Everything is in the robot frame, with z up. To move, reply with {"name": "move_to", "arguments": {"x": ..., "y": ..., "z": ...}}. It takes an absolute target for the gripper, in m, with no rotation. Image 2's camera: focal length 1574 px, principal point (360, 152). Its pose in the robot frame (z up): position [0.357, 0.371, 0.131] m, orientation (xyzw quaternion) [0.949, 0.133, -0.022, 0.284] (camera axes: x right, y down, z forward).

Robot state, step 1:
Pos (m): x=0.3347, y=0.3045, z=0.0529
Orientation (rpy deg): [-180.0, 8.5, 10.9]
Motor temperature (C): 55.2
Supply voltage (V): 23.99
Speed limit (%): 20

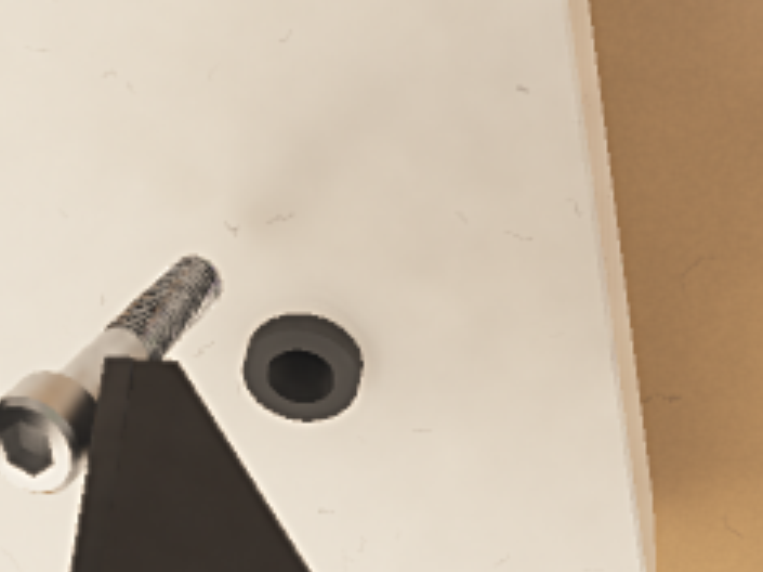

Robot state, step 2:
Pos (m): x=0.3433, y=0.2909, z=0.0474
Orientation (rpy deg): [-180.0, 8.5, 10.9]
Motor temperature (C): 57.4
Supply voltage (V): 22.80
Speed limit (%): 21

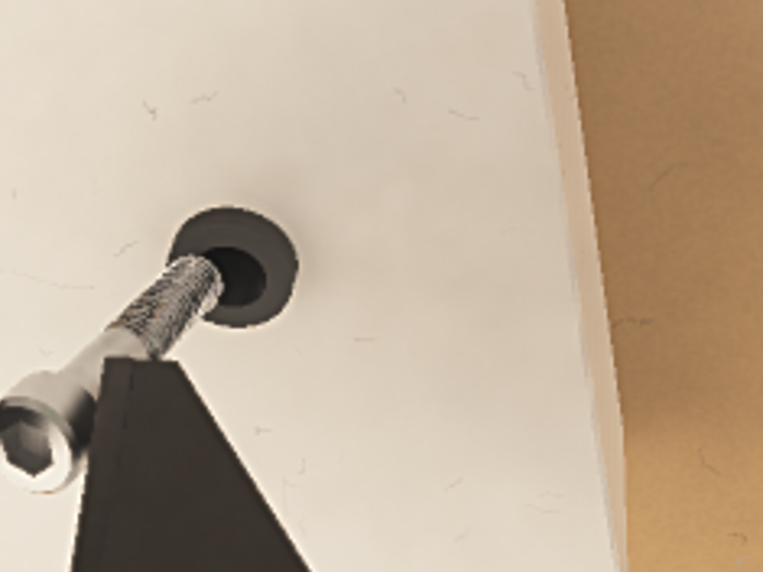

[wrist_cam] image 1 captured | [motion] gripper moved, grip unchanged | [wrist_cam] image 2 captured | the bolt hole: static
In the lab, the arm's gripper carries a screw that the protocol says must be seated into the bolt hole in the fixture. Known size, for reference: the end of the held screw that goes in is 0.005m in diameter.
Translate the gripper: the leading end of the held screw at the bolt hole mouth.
{"name": "move_to", "arguments": {"x": 0.3459, "y": 0.2915, "z": 0.0466}}
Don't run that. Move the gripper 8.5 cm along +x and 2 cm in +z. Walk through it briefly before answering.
Now at x=0.3433, y=0.2909, z=0.0474
Move by x=0.0850, y=0.0000, z=0.0200
x: 0.3433 + 0.0850 = 0.4283
y: 0.2909 + 0.0000 = 0.2909
z: 0.0474 + 0.0200 = 0.0674
So: {"name": "move_to", "arguments": {"x": 0.4283, "y": 0.2909, "z": 0.0674}}
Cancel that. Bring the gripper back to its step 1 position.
{"name": "move_to", "arguments": {"x": 0.3347, "y": 0.3045, "z": 0.0529}}
